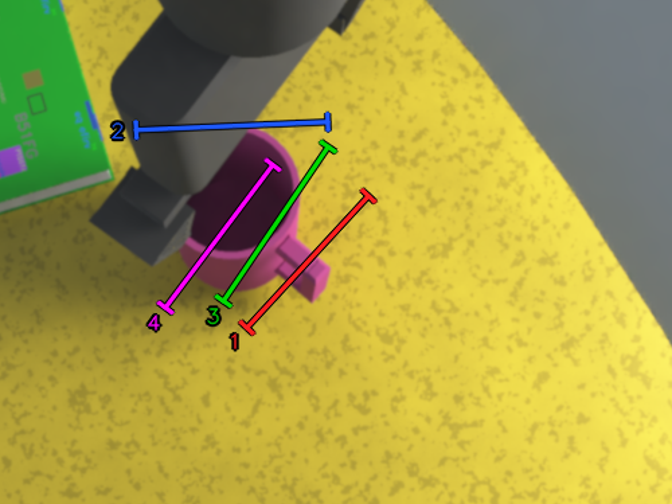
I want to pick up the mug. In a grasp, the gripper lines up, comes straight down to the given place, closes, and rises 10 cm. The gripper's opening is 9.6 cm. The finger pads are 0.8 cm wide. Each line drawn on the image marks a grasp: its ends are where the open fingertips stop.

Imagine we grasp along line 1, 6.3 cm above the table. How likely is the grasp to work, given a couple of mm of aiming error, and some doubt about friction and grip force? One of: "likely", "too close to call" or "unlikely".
likely
